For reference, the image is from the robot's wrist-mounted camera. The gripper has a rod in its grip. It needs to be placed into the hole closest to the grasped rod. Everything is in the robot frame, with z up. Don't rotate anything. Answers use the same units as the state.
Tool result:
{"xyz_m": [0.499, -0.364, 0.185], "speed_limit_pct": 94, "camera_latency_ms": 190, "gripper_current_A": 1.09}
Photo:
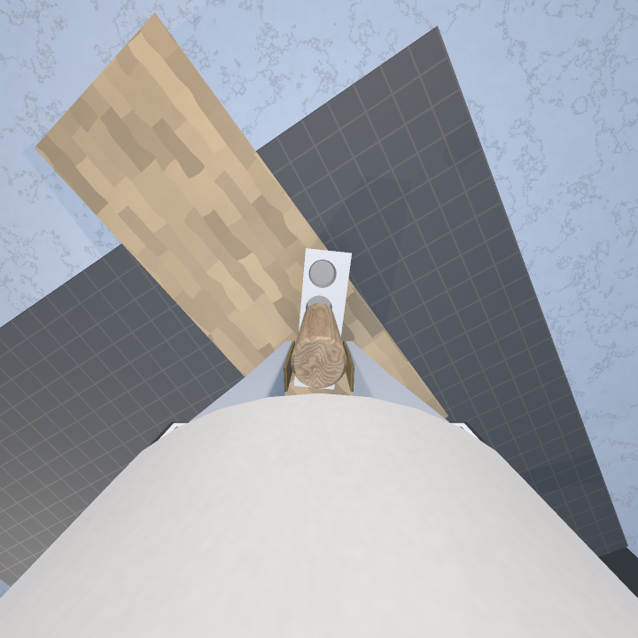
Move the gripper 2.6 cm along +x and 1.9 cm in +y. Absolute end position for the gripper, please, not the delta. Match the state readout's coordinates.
[0.525, -0.345, 0.185]
